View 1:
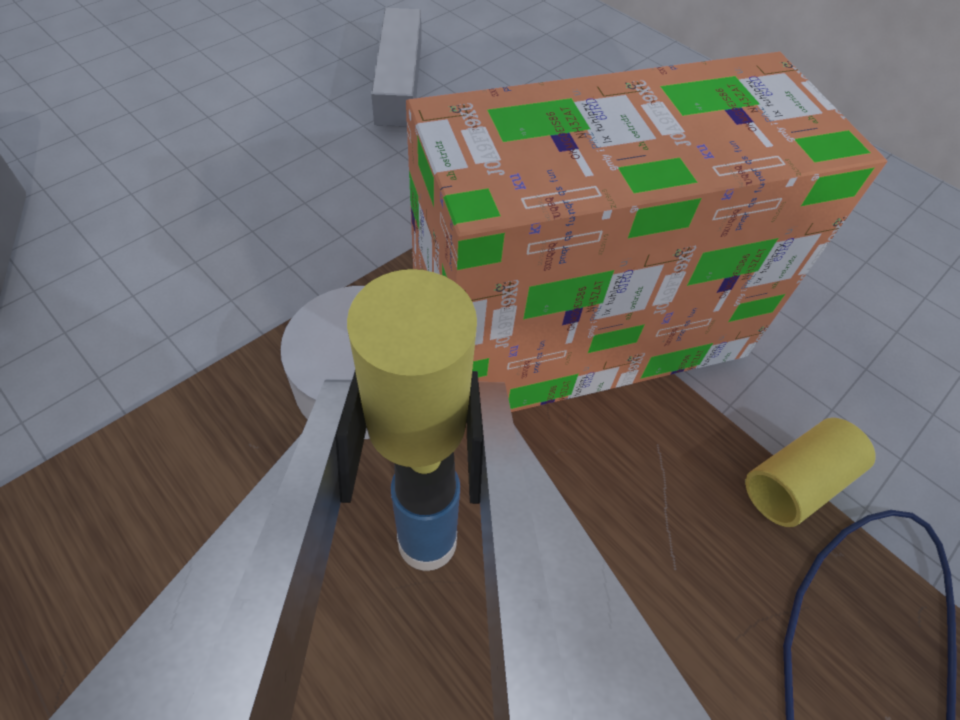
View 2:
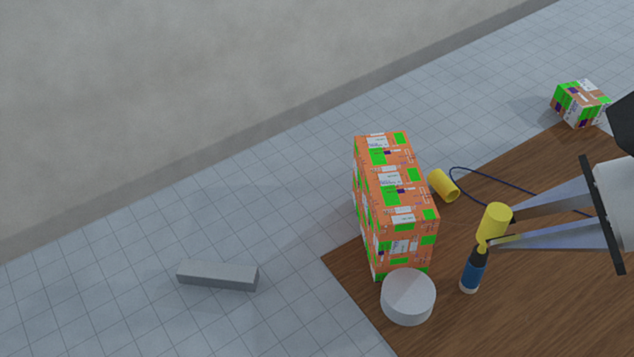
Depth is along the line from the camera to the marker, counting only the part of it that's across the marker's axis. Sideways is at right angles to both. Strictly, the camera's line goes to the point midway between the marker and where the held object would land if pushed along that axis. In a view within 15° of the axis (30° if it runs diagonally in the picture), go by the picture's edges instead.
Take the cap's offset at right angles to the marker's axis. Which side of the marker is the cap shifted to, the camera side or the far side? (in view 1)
The camera side, 0.9 mm.
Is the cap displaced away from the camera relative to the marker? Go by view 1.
No
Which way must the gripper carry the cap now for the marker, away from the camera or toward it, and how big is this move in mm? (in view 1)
Away from the camera, 0.9 mm.
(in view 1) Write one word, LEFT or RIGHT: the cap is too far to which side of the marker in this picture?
LEFT
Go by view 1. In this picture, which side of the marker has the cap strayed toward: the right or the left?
It has strayed toward the left.
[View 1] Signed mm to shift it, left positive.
-1.4 mm
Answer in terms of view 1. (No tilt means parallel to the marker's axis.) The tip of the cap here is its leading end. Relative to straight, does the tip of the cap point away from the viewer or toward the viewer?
away
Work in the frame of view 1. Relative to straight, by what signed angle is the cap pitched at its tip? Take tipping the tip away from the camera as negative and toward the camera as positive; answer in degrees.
-2.4°
